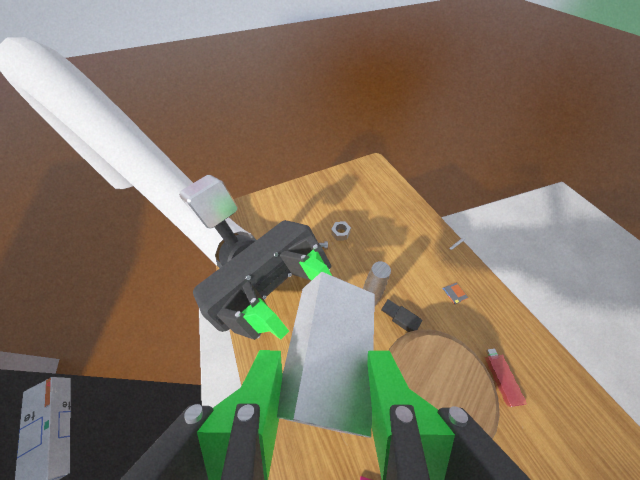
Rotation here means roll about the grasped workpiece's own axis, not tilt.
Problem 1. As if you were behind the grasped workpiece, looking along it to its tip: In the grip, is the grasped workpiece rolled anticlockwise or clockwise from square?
Clockwise
